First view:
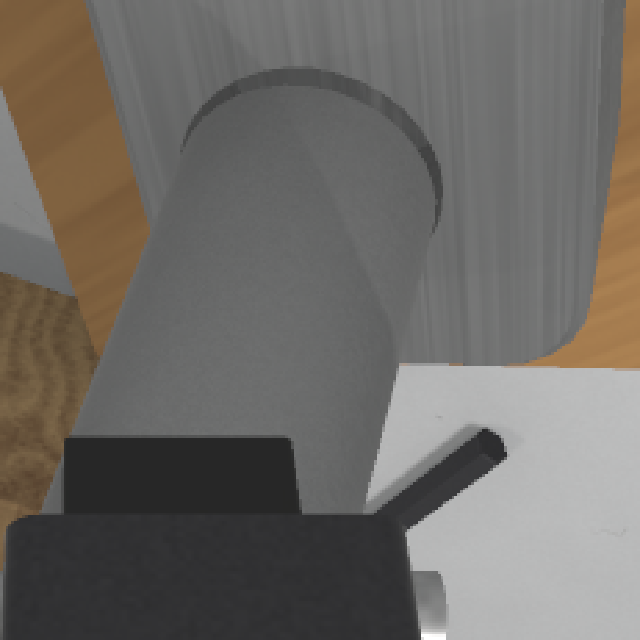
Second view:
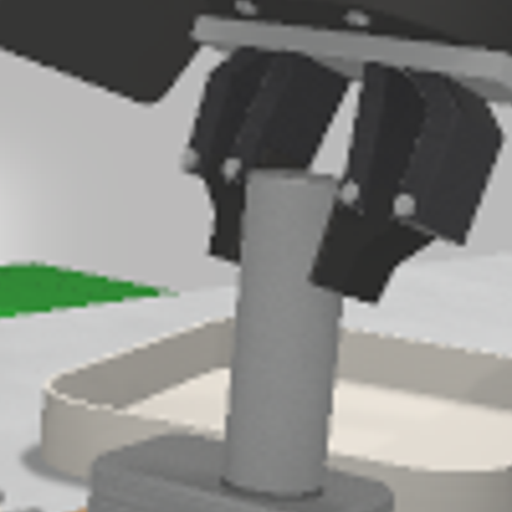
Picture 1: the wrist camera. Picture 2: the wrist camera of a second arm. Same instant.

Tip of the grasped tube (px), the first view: (303, 202)
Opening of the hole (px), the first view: (308, 189)
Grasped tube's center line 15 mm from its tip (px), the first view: (266, 320)
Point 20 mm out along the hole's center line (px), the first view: (258, 346)
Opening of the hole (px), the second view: (272, 485)
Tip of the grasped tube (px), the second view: (272, 477)
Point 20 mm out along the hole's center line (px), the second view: (280, 401)
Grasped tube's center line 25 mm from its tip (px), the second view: (283, 372)
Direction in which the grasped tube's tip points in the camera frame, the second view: [-0.09, 0.94, 0.34]
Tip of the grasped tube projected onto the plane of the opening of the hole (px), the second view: (272, 485)
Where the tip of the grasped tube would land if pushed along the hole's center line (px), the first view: (308, 189)
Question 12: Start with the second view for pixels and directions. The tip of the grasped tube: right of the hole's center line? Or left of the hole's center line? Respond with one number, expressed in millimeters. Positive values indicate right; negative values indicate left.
0.0
